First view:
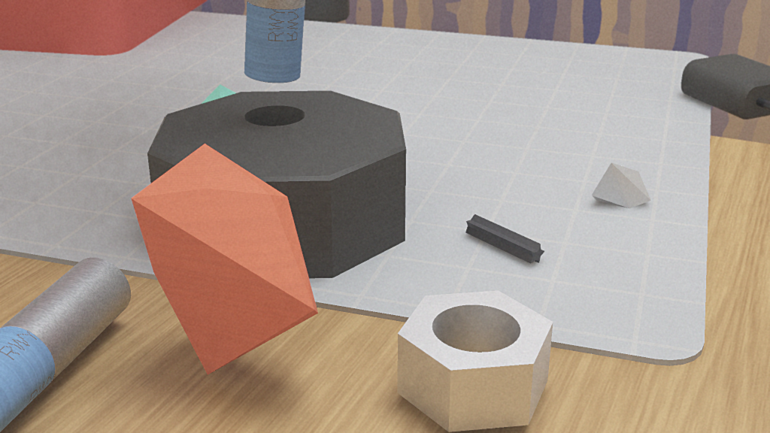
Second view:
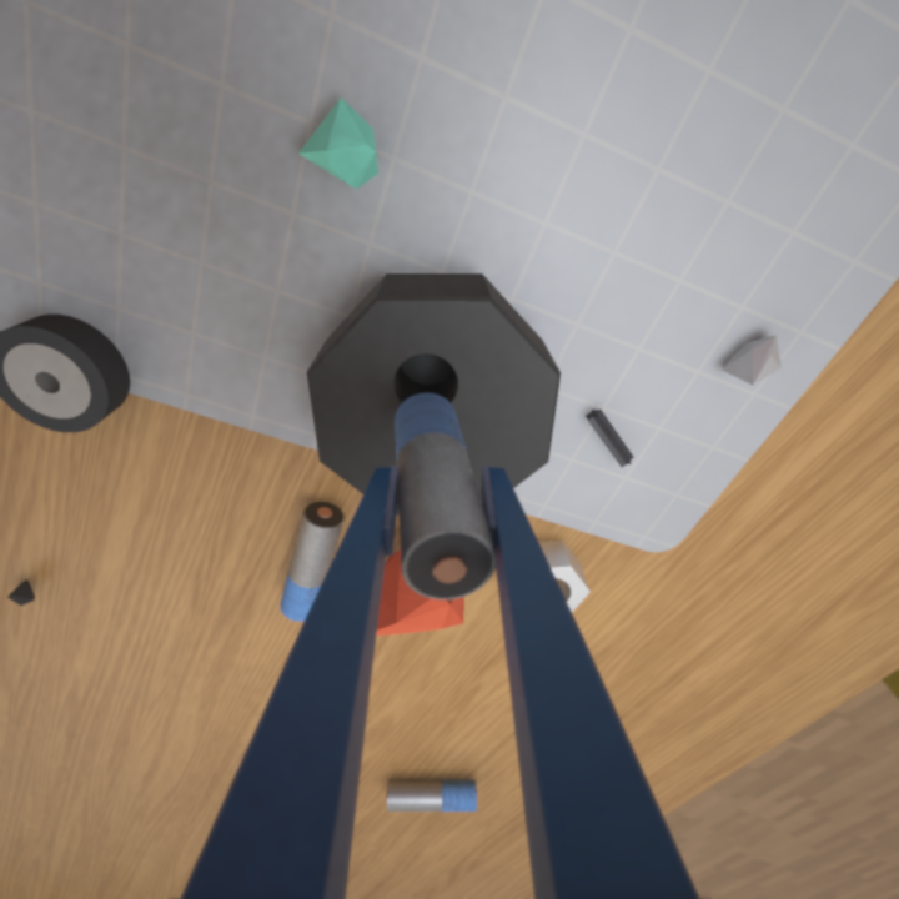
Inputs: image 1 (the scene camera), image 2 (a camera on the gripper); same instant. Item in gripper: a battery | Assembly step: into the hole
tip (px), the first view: (272, 74)
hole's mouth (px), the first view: (274, 115)
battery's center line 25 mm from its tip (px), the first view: (275, 8)
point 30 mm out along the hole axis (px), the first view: (271, 39)
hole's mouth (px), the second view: (426, 384)
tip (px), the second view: (425, 420)
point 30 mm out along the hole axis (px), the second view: (423, 422)
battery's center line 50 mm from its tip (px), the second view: (440, 511)
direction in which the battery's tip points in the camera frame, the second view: [-0.10, -0.52, 0.85]
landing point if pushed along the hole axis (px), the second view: (426, 398)
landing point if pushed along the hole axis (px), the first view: (274, 120)
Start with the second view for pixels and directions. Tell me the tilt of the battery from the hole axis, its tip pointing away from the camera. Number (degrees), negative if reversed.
0
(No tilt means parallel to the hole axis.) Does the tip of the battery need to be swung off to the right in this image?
Yes.
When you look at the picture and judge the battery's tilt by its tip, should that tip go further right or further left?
The tip should go further right.
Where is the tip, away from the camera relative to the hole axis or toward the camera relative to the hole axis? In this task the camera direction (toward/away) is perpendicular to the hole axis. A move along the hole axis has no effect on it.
away
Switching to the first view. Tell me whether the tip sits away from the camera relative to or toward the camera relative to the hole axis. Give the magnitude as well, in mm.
toward, 5 mm
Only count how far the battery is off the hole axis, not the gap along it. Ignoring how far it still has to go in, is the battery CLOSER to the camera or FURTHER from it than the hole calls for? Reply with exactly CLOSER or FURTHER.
CLOSER
